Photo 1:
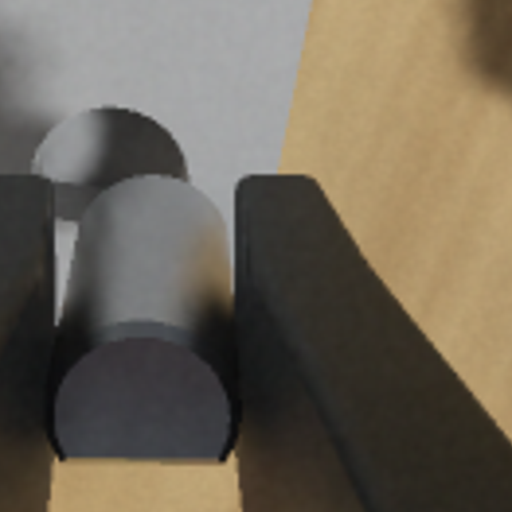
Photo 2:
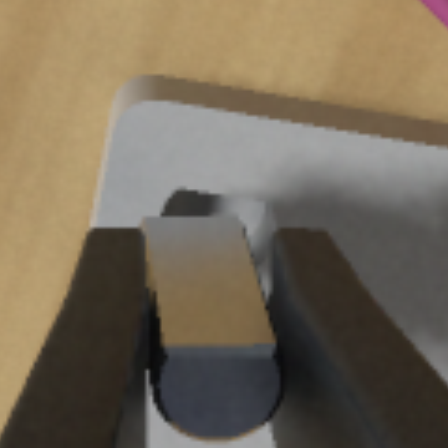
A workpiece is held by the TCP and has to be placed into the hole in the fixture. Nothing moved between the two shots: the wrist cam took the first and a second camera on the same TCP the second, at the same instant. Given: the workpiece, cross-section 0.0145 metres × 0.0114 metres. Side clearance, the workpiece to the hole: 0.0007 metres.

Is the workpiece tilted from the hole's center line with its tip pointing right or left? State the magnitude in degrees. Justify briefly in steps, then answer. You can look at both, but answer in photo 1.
Tip at (152, 244)
30 mm back along its center line: (144, 381)
If it were straight, that would be at (152, 392)
The difference has a component of 9.2 px left
At about 13.18 px/mm, that's 9.2 / 13.18 = 0.7 mm
Its tail end leans asin(0.7 / 30) = 1° that way, so its tip points right
Answer: 1 deg right
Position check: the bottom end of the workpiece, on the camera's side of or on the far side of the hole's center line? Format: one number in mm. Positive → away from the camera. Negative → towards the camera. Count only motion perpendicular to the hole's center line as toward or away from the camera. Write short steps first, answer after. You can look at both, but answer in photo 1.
Photo 1: tip at (152, 244), hole at (109, 182)
Photo 2: tip at (190, 243), hole at (217, 228)
Let g be the gap along the axis, d the offset away from photo 1's camera, and s the offset to the right in photo 1
s ≈ 4.4 mm
In photo 1 it looks 5.6 mm out along the axis: 0.34 g + 0.94 d - 0.04 s = 5.6
In photo 2 it looks 1.1 mm out along the axis: 0.38 g - 0.9 d - 0.24 s = 1.1
Solving: g = 10.9 mm, d = 2.2 mm
Answer: +2.2
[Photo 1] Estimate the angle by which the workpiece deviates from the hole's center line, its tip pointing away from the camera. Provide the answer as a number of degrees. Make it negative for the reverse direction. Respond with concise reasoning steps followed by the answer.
If it were straight, the workpiece would be seen about 22° from end-on
It's seen about 20° from end-on
Its tail end leans 22 - 20 = 2° towards the camera, so its tip points away from the camera
Answer: +2
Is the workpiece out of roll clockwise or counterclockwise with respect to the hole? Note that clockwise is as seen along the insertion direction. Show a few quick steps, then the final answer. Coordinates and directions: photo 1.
Across its tip, its midline runs from (86, 244) to (219, 245)
Matched to the hole, that would run from (86, 233) to (218, 256)
So it's rolled about 10° counterclockwise
Answer: Counterclockwise
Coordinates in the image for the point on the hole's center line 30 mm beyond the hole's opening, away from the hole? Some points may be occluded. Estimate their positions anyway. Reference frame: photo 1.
(100, 304)
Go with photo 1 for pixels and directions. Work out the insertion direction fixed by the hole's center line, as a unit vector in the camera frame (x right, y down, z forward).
[0.01, -0.27, 0.96]
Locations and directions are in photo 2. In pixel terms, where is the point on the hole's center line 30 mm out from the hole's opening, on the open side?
(237, 325)
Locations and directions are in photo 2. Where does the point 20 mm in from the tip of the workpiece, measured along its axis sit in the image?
(205, 314)
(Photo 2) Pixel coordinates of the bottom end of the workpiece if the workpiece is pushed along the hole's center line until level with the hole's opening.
(185, 212)
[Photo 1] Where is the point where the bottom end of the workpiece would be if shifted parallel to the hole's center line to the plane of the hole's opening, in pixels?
(152, 204)
